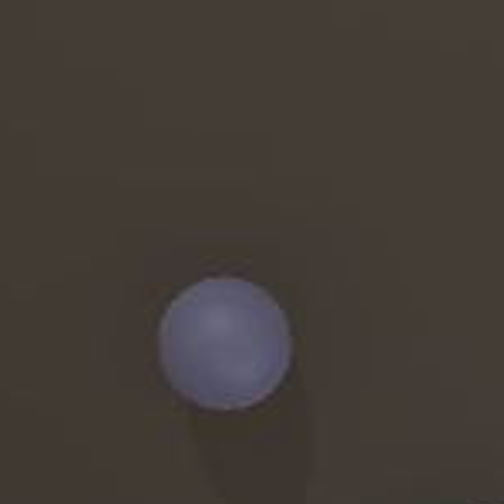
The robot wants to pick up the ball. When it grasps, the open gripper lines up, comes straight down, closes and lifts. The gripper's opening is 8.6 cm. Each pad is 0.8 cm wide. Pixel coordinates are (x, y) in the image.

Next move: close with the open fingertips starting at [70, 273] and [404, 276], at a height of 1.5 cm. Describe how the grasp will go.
A finger catches its edge, and pushes it aside.
